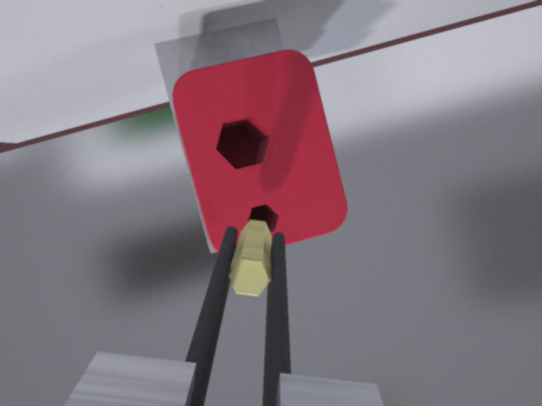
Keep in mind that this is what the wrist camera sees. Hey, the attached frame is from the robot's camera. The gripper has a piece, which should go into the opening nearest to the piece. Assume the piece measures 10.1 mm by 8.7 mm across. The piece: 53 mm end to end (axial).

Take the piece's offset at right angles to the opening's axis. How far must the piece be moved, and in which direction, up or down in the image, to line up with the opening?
4 mm up

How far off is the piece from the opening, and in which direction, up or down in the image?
4 mm down

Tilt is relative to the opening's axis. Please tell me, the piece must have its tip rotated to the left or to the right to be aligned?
To the left.

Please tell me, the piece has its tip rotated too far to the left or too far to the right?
Too far to the right.

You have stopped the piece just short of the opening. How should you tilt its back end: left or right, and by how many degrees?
Right, 9°

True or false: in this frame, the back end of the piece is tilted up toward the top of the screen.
False

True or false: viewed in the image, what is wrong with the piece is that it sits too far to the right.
False

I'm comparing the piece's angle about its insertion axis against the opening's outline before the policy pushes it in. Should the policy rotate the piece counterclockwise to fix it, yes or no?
Yes.
